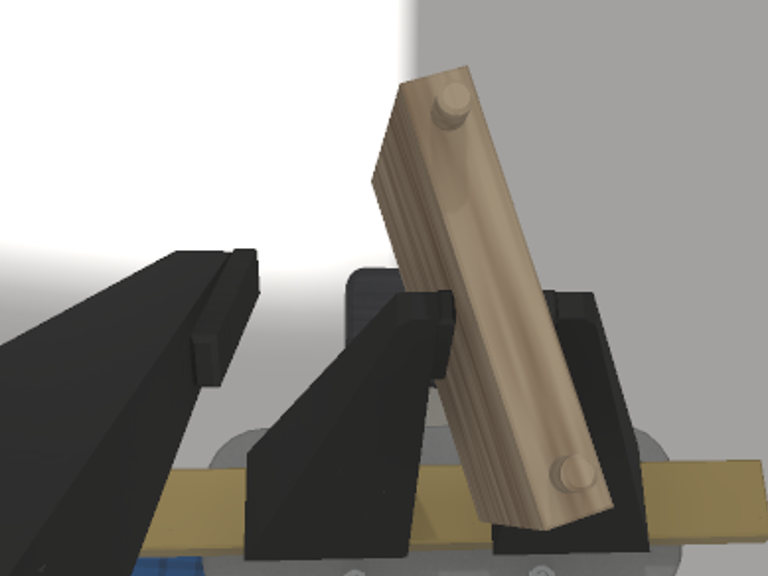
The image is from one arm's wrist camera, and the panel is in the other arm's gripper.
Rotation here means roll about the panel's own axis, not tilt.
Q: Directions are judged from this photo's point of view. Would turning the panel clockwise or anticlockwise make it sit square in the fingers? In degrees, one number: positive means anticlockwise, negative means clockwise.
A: -17
